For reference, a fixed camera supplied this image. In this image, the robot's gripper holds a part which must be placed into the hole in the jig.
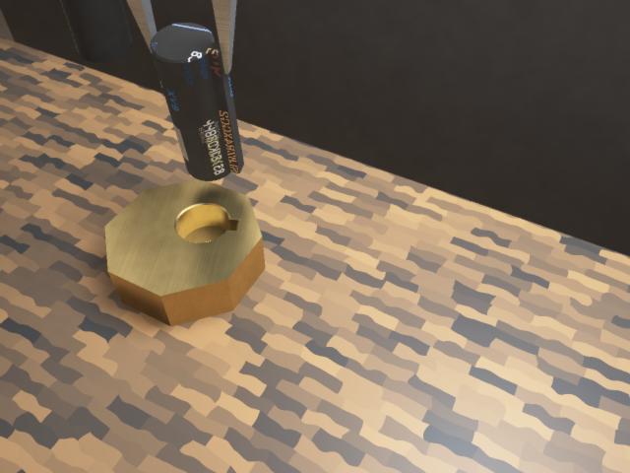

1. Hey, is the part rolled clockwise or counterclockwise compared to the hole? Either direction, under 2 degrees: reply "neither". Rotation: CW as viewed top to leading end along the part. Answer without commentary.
Clockwise
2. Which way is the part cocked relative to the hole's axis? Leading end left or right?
Right
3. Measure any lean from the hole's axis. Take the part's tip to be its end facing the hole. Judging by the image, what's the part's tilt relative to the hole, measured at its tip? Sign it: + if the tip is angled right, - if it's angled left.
3°
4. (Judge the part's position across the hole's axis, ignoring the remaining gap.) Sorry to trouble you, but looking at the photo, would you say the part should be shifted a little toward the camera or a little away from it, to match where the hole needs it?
toward
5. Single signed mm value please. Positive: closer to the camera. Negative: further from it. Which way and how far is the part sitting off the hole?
-40.7
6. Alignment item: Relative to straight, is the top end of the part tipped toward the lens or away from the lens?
The top end is tipped 9° toward the lens.
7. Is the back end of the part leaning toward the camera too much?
Yes
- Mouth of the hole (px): [202, 222]
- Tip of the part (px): [211, 163]
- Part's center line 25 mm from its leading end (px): [205, 138]
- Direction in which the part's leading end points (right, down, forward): [0.00, 0.55, 0.83]
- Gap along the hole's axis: 17.3 mm
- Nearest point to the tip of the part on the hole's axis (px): [198, 204]
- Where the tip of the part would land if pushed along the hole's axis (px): [214, 181]
